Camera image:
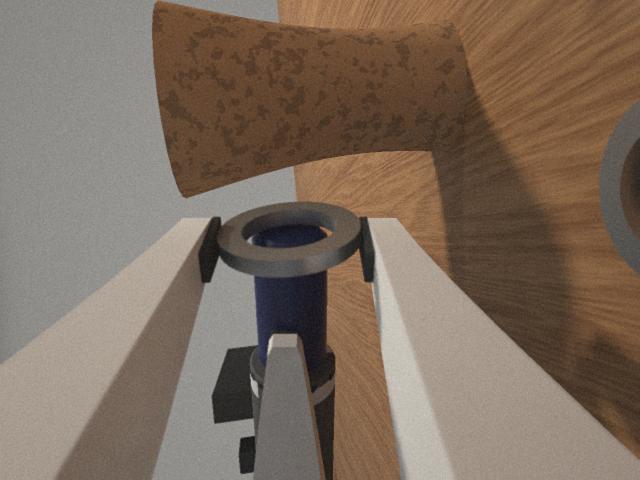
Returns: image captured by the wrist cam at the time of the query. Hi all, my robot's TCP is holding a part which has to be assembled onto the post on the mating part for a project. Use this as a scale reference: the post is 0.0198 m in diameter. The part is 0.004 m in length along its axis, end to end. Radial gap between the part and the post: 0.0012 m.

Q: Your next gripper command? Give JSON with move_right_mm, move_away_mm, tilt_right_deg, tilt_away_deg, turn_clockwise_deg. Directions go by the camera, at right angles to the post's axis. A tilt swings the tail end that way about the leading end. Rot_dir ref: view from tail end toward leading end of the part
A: {"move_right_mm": -0.1, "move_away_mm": 10.3, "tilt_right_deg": 4, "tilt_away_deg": 0, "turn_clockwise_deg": 0}
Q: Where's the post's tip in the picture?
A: (289, 230)
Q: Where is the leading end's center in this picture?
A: (290, 242)
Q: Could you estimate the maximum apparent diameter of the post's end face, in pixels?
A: 61 px
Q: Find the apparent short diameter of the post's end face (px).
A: 25 px
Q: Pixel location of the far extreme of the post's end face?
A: (289, 218)
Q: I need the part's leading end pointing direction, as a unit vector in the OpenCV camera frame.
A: [0.06, 0.90, 0.43]
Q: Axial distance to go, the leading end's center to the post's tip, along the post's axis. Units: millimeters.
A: 1.3 mm
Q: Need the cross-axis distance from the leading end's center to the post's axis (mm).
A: 10.3 mm
